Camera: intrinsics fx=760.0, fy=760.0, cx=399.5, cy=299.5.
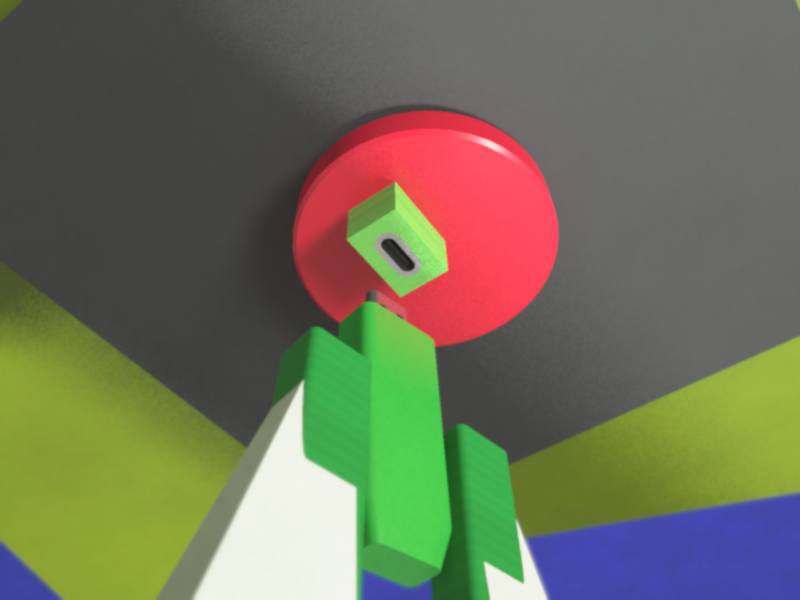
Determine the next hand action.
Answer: Swing the held USB plug's tail end 4° towards the camera, pivoting on its tip. Twist it 12° clockwise, as seen from its tail end. Shift the held USB plug 2 mm right and 1 mm away from the camera. Then guide it straight in.
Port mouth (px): [398, 255]
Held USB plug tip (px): [386, 302]
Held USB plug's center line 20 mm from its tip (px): [389, 394]
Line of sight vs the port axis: 36°

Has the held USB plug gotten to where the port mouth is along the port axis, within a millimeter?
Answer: No
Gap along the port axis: 16 mm
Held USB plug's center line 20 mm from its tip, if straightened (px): [386, 388]
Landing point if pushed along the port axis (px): [386, 248]
